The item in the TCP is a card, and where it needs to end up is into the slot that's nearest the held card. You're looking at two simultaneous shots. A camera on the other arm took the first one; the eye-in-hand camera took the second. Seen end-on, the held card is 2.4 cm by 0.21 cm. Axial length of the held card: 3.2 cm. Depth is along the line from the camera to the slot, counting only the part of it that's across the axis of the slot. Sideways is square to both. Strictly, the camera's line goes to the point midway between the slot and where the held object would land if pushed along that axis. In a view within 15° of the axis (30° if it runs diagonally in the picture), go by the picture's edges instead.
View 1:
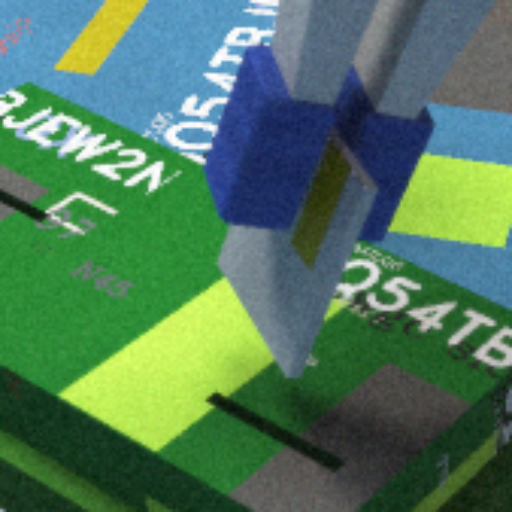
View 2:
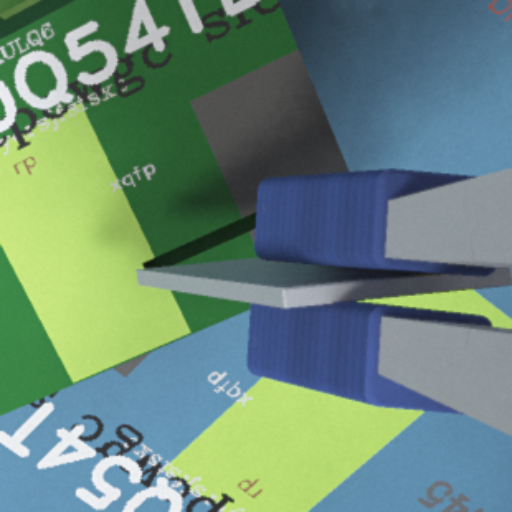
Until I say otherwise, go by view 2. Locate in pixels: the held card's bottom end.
(223, 268)

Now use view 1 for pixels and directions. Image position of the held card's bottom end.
(256, 319)

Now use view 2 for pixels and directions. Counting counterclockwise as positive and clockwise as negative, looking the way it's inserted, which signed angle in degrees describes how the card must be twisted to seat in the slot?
24°

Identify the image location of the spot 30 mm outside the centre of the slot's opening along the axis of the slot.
(331, 321)

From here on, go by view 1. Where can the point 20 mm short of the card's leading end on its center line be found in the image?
(301, 204)

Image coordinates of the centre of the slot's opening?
(273, 431)

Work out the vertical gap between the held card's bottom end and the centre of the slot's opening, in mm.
15.2

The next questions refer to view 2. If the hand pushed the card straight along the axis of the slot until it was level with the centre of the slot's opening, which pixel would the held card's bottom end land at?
(179, 230)

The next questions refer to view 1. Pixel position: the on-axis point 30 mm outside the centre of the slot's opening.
(261, 260)

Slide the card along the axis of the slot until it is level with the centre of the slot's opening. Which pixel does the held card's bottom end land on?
(263, 401)

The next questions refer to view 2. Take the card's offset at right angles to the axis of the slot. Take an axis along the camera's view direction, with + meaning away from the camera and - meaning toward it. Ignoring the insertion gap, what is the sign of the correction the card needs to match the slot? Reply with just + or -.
+

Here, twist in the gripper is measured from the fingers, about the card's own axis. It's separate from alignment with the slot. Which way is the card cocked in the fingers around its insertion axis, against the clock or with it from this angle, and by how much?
Against the clock, 11°

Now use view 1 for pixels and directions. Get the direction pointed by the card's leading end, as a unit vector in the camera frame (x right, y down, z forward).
[-0.38, 0.73, 0.57]

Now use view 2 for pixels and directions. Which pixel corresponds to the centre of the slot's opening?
(223, 235)
